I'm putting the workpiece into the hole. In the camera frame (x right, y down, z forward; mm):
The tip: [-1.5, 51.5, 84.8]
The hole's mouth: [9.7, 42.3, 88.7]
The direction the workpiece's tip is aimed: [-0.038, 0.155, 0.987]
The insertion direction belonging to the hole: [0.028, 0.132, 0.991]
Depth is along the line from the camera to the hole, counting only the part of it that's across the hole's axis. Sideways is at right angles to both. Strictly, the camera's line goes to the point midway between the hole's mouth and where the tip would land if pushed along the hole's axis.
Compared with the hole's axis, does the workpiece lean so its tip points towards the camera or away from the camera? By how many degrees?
1° away
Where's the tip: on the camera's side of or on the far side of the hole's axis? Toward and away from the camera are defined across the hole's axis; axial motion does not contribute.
Far side
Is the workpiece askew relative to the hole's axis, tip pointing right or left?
Left
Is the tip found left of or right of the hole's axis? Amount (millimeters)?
11.6 mm left
